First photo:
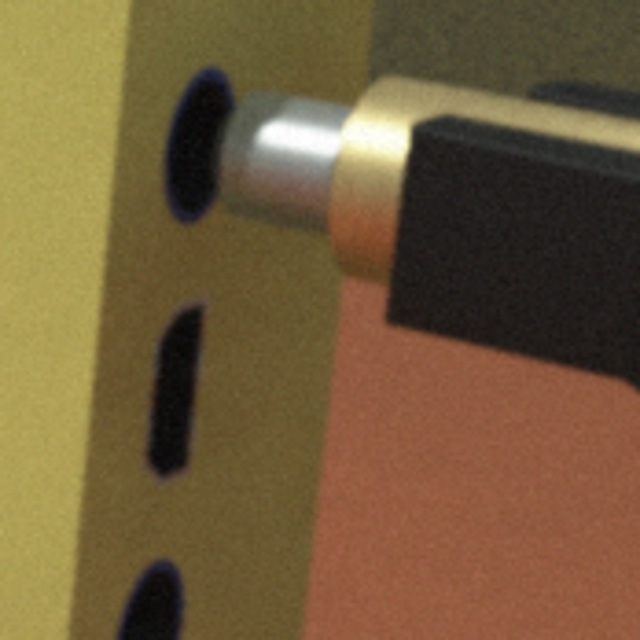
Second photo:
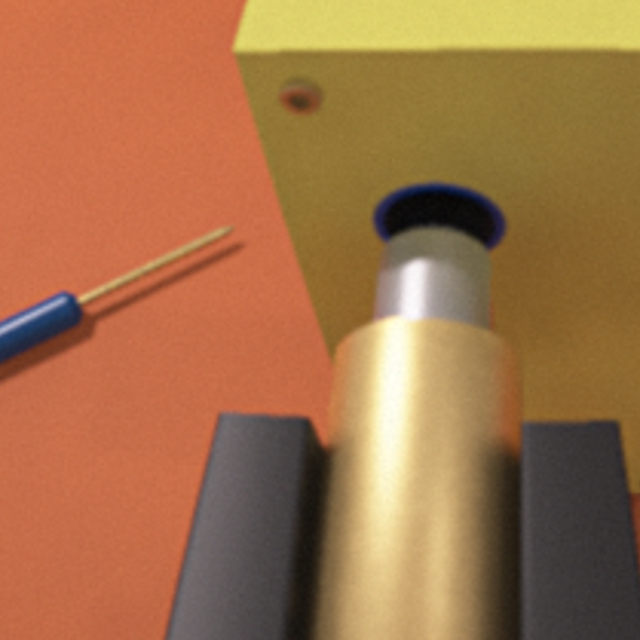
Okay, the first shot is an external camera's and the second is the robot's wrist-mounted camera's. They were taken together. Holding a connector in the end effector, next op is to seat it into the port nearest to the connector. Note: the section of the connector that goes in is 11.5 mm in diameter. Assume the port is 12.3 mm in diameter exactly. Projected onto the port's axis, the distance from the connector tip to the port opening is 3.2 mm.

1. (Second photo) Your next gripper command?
It's lined up and straight, so slide it straight in.
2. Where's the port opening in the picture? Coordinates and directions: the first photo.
(199, 146)
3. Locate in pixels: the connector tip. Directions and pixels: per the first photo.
(231, 151)
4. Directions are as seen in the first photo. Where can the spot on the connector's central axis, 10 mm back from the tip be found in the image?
(332, 170)
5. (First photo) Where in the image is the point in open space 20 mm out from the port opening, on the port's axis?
(403, 185)
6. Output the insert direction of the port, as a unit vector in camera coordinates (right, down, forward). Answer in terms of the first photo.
[-0.90, -0.21, 0.39]
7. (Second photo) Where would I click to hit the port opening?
(439, 224)
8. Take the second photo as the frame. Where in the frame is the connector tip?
(436, 248)
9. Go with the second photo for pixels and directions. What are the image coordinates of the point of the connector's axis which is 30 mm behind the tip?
(420, 520)
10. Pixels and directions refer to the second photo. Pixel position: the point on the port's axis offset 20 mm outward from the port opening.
(428, 392)
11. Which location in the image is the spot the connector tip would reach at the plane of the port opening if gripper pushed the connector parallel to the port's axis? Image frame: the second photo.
(438, 224)
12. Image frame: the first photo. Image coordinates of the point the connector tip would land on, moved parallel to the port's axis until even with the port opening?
(199, 145)
